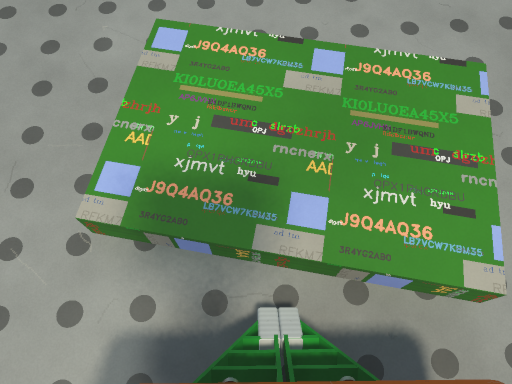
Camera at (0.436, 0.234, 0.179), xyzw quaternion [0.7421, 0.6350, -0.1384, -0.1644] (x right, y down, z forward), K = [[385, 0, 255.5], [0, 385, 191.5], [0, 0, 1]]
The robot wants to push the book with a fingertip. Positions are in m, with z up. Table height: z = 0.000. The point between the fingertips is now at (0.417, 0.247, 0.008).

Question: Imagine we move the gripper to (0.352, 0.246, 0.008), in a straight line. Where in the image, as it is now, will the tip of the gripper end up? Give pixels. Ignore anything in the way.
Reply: (253, 181)

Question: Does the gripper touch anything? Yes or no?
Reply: Yes
